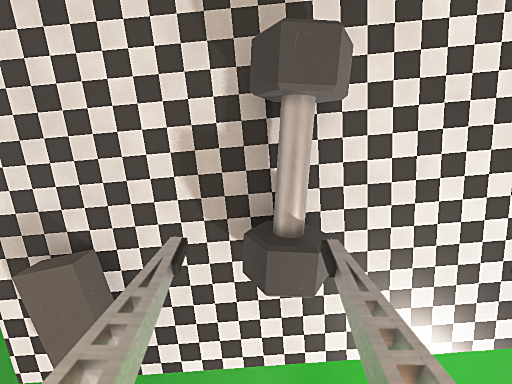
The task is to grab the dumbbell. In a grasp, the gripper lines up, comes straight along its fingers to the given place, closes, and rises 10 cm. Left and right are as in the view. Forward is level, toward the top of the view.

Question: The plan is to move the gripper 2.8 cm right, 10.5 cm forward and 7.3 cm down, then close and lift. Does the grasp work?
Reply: No.

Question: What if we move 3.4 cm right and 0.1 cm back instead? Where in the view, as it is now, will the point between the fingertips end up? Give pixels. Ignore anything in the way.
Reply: (339, 245)

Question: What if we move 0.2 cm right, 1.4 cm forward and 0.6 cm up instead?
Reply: (259, 213)

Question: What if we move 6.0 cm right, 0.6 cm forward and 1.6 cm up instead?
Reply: (433, 245)

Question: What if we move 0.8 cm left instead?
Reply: (235, 243)
